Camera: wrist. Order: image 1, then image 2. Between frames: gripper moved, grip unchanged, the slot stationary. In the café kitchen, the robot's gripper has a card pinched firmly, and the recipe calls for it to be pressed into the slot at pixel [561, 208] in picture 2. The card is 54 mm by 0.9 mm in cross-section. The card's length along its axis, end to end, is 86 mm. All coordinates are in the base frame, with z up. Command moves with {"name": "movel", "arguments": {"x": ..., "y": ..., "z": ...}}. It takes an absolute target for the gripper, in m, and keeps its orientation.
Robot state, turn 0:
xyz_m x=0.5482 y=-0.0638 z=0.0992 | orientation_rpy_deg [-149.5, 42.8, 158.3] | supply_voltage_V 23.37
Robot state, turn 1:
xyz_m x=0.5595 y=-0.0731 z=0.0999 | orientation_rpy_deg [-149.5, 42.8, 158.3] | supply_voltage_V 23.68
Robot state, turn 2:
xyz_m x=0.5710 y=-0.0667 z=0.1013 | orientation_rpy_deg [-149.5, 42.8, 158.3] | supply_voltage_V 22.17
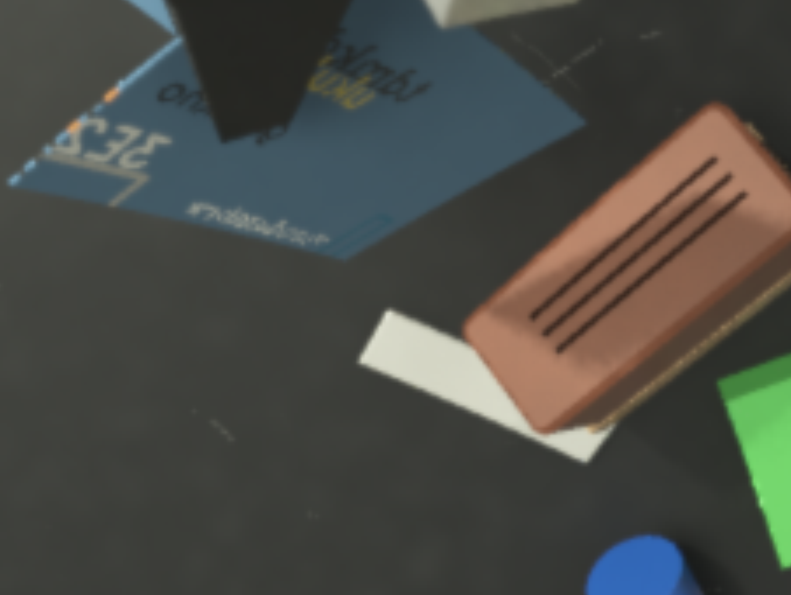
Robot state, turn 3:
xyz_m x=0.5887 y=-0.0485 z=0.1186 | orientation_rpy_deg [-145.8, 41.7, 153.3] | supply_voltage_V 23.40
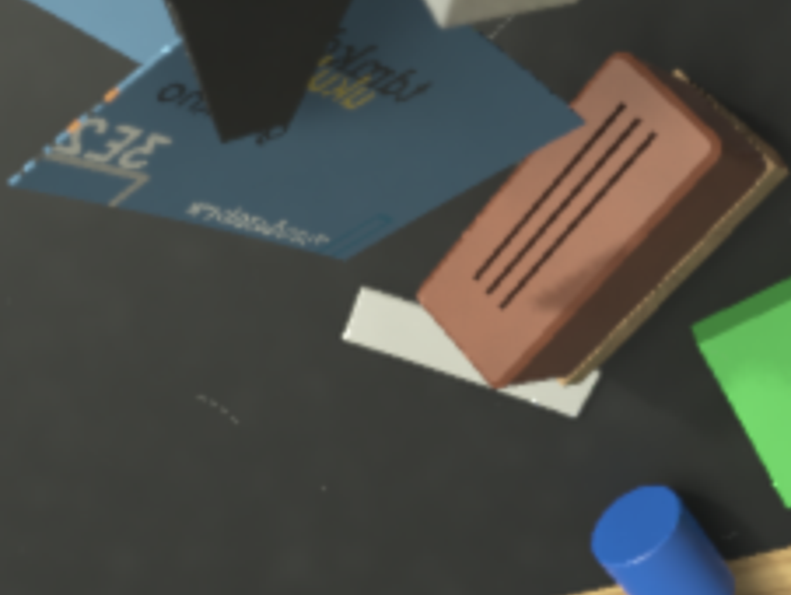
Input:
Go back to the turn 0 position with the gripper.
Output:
{"name": "movel", "arguments": {"x": 0.5482, "y": -0.0638, "z": 0.0992}}
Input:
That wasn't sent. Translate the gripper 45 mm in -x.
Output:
{"name": "movel", "arguments": {"x": 0.5437, "y": -0.0485, "z": 0.1186}}
